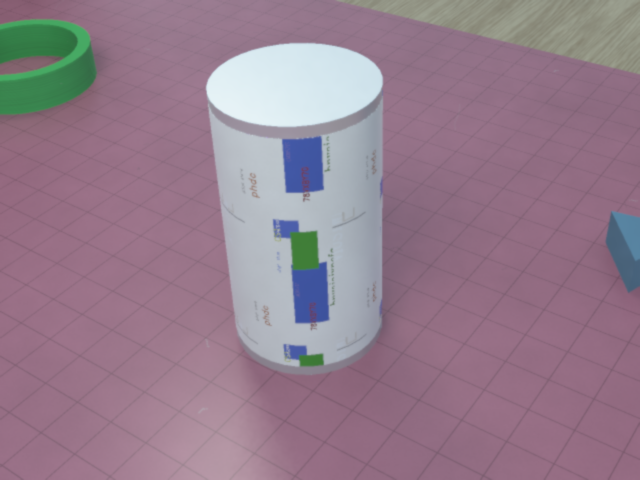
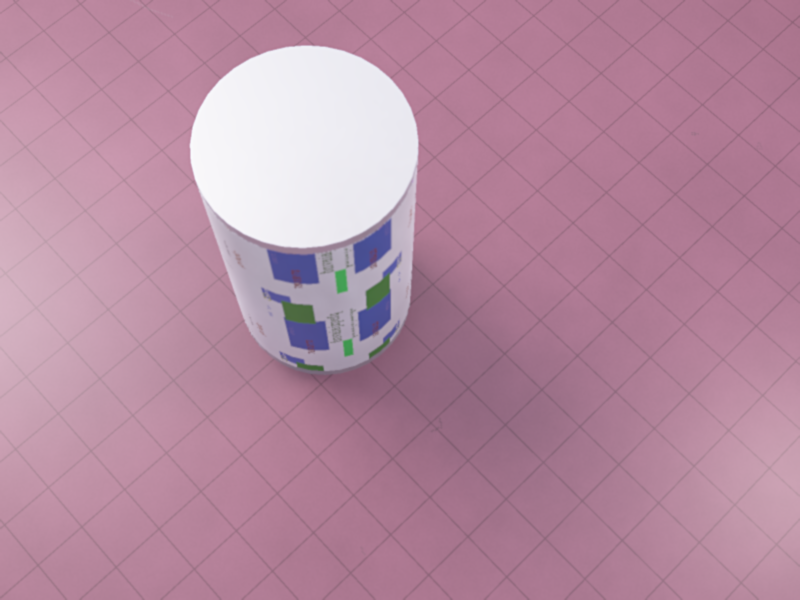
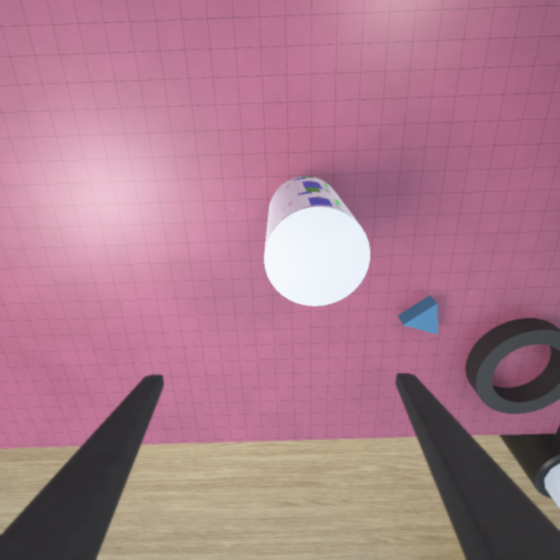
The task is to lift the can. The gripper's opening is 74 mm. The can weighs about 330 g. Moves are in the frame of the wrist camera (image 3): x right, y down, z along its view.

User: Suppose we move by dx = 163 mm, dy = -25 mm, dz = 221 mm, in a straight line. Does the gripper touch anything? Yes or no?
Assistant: No

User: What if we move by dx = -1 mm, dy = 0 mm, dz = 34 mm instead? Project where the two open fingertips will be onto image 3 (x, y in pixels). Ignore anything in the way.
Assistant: (187, 357) and (367, 356)

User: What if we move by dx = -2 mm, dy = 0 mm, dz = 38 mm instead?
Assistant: (187, 355) and (362, 354)
